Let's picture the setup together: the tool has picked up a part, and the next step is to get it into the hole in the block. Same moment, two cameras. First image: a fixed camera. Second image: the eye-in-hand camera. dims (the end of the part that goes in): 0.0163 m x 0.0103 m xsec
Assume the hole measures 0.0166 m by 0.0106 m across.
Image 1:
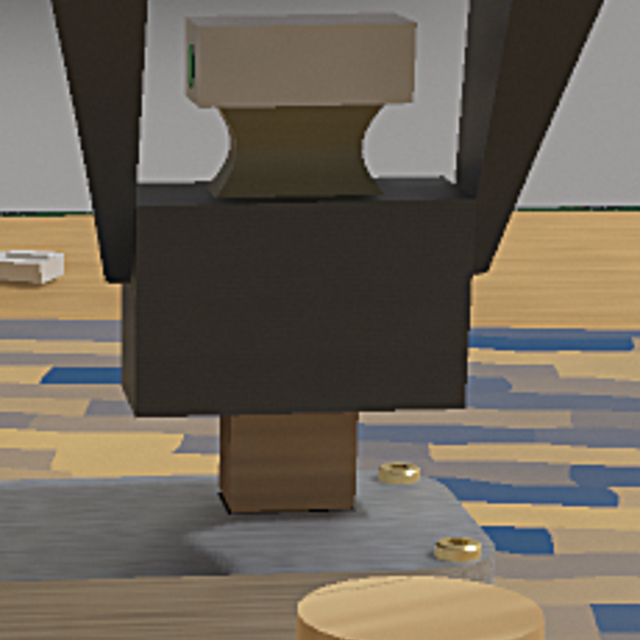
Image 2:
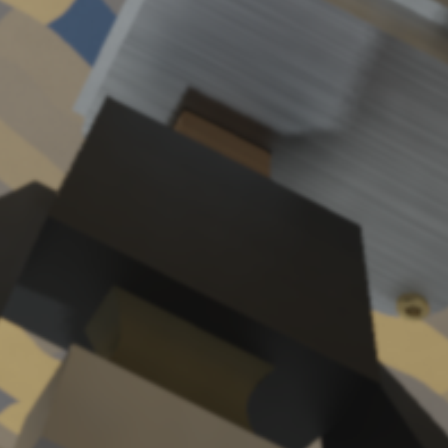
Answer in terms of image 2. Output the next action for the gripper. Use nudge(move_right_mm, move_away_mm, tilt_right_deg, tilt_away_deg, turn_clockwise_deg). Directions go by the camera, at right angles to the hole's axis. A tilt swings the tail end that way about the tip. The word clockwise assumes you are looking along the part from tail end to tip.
nudge(0.0, 0.0, 0, 0, 0)
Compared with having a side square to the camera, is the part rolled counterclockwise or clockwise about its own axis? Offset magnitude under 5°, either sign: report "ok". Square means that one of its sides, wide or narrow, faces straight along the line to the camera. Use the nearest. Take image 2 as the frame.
clockwise
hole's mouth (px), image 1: (285, 501)
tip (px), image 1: (285, 500)
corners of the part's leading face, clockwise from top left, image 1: (221, 492), (338, 489), (351, 508), (231, 512)
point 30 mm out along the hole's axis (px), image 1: (292, 270)
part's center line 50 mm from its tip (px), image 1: (296, 105)
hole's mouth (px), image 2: (213, 151)
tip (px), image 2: (213, 151)
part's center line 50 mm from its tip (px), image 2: (161, 431)
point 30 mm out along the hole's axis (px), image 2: (189, 284)
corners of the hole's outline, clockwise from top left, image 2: (184, 106), (272, 151), (241, 193), (157, 150)
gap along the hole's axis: 0.2 mm
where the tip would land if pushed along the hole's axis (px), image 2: (213, 151)
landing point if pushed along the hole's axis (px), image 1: (285, 501)
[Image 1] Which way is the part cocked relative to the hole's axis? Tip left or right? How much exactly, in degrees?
0°
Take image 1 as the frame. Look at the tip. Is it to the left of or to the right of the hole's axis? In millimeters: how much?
0.0 mm
